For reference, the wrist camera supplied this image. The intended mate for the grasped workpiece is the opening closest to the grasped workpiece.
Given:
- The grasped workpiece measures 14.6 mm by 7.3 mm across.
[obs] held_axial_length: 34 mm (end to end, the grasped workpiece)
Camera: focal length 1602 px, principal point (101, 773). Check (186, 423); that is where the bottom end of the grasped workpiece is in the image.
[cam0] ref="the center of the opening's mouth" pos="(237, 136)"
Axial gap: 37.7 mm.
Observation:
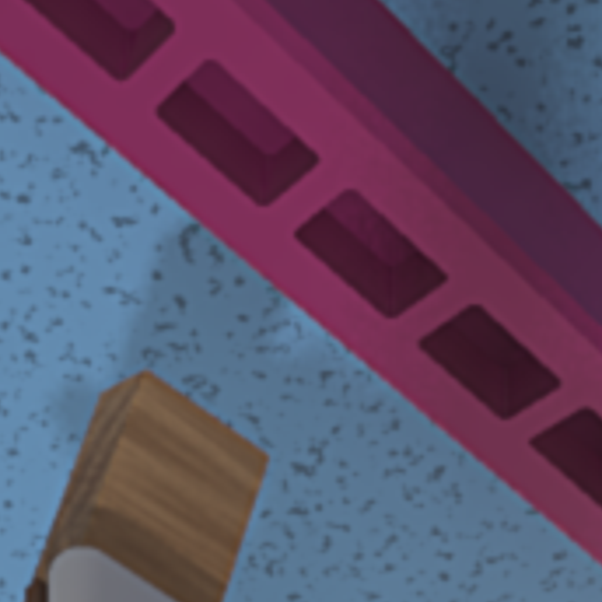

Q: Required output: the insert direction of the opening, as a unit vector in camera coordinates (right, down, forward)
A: [0.14, -0.82, 0.56]
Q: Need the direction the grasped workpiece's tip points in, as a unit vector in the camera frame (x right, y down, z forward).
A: [0.31, -0.90, 0.29]
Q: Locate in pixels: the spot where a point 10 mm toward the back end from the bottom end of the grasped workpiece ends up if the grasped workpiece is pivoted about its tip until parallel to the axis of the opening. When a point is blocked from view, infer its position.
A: (173, 505)
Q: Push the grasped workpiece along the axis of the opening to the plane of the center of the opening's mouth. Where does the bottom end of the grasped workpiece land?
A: (225, 165)
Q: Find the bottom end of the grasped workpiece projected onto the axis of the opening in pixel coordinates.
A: (199, 395)
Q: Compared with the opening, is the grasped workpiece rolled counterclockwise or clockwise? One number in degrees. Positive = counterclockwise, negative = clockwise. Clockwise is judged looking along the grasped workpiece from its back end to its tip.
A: +2
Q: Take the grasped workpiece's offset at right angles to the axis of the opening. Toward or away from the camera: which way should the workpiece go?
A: Toward the camera
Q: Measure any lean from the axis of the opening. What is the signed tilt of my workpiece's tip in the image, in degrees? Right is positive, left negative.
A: 9°
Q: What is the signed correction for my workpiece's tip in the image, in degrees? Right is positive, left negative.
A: -9°
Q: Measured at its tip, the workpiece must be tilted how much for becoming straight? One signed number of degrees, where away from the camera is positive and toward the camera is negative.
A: +16°
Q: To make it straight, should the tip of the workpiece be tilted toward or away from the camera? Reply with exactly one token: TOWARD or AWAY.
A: AWAY
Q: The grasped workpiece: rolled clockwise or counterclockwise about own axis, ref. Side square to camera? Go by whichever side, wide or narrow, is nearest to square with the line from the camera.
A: Clockwise
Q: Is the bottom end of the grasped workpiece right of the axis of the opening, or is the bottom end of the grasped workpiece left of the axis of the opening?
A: Left
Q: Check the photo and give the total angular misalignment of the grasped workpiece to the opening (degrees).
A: 19 degrees
